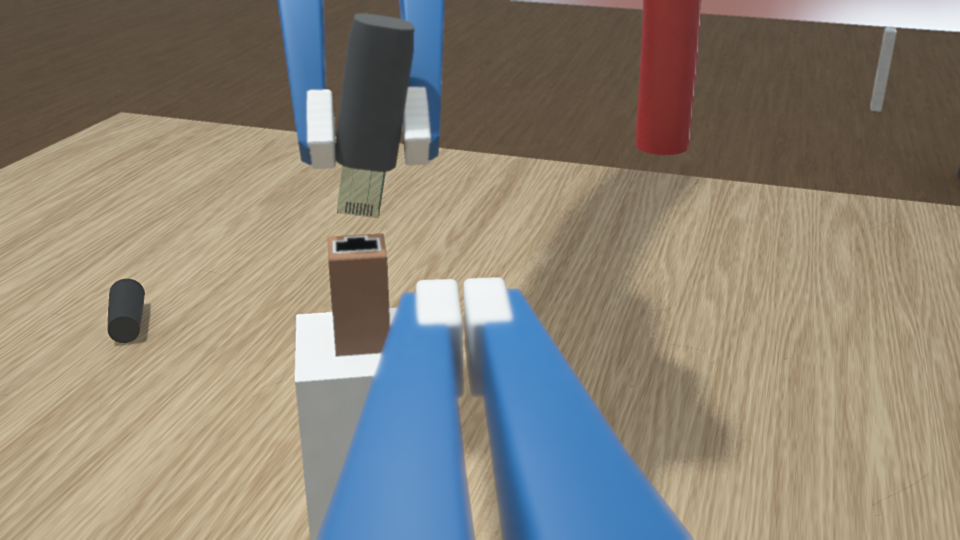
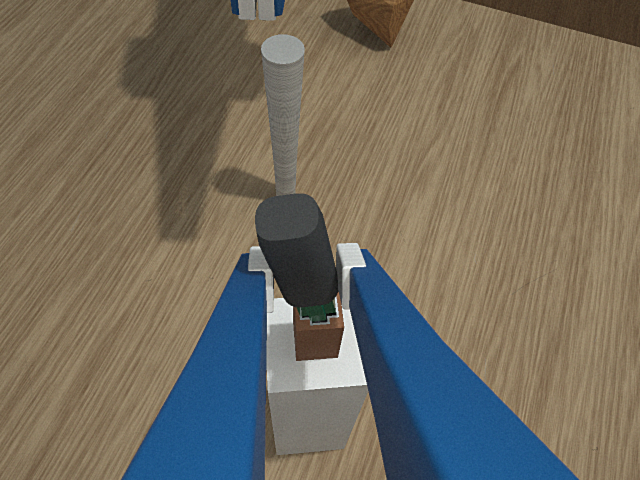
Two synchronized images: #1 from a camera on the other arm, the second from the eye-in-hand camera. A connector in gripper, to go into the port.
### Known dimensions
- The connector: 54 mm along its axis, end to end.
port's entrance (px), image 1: [356, 245]
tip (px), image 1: [357, 211]
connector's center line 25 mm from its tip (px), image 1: [369, 127]
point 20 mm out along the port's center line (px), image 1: [352, 179]
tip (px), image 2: [317, 305]
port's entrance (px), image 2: [318, 307]
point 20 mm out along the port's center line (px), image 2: [320, 281]
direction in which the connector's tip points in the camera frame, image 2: [0.14, 0.50, 0.85]
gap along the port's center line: 9 mm
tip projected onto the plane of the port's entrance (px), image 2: [316, 316]
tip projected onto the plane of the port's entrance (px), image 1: [359, 240]
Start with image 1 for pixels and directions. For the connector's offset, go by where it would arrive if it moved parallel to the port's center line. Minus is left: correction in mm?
-1 mm
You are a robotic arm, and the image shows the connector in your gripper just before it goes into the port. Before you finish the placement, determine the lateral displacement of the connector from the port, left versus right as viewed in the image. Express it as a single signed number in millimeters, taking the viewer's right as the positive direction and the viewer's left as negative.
+1 mm
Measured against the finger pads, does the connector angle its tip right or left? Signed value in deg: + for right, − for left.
-10.2
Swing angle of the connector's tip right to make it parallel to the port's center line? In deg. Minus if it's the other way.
10.2
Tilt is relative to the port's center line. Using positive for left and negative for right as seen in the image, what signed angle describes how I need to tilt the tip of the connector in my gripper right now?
-10.2°
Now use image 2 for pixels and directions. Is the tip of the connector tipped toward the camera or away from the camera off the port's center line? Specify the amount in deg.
1.4° away
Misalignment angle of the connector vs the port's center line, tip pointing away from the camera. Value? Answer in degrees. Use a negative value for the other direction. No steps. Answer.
1.4
